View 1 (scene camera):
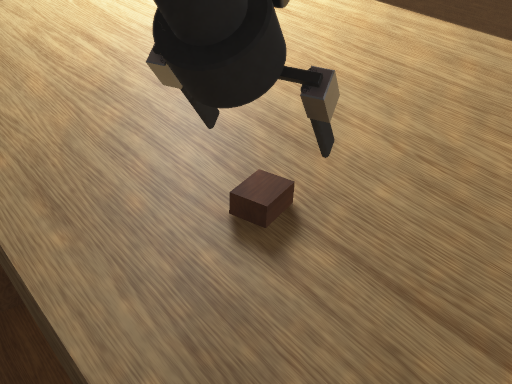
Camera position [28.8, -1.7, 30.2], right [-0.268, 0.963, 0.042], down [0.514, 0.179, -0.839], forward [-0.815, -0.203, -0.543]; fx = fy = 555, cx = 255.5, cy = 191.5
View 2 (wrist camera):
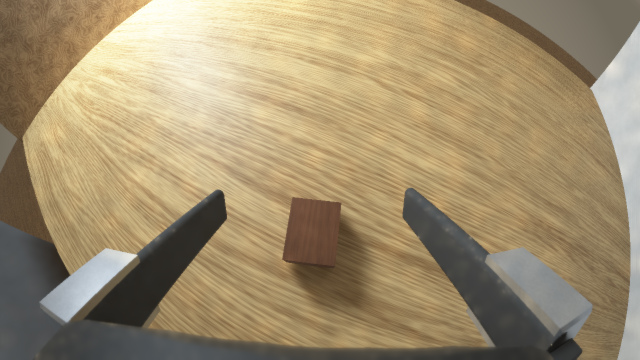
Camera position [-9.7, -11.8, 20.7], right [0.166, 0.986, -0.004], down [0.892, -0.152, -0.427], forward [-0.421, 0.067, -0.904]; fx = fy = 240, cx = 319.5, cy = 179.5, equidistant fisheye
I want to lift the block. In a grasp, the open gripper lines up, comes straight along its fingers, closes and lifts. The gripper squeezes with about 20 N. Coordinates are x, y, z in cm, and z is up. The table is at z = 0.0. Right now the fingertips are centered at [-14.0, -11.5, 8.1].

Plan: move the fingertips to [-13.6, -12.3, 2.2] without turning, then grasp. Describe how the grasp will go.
It's held firmly, and lifts cleanly.

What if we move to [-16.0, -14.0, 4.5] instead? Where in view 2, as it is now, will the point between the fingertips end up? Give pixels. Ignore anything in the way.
[276, 201]

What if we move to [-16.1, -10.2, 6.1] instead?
[328, 183]

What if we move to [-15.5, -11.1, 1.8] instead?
[318, 213]

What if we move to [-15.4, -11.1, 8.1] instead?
[315, 182]
